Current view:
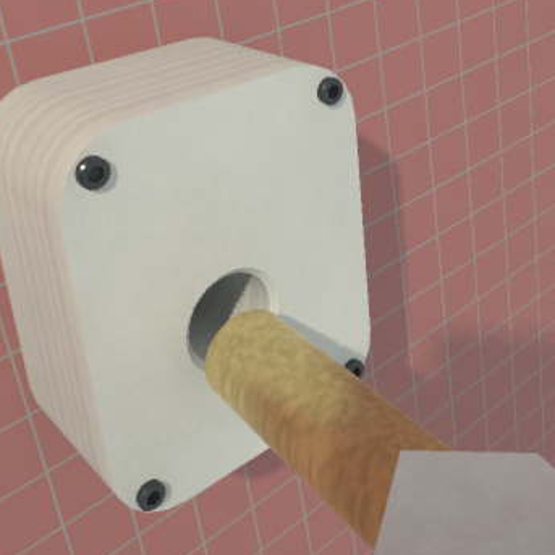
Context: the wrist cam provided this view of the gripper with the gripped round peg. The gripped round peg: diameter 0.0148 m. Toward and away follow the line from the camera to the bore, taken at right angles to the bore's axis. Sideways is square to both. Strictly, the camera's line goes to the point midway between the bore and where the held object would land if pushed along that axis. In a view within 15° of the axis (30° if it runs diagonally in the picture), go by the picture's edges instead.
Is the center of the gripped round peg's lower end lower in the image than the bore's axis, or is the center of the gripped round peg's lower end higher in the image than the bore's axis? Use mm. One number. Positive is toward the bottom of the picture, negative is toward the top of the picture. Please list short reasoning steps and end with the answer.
Leading end at [240, 348], bore at [234, 321]
Gap along the axis ≈ 3.7 mm
Pushed straight in, it lands at [227, 338]
Its miss has a component of 18.4 px toward the bottom of the picture
Scale that way ≈ 6.46 px/mm
Offset = 18.4 / 6.46 = 2.8 mm
Answer: 2.8

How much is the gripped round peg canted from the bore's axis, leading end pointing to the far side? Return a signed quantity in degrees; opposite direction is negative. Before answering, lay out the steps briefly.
If it were straight, the gripped round peg would be seen about 45° from end-on
It's seen about 42° from end-on
Its rear end leans 45 - 42 = 3° to the near side, so its leading end points to the far side
Answer: 3

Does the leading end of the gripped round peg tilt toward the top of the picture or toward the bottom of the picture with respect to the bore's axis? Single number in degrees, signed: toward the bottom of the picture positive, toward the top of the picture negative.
-3
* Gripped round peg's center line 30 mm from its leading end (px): [356, 450]
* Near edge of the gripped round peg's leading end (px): [219, 333]
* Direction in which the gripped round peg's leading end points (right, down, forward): [-0.58, -0.21, 0.79]
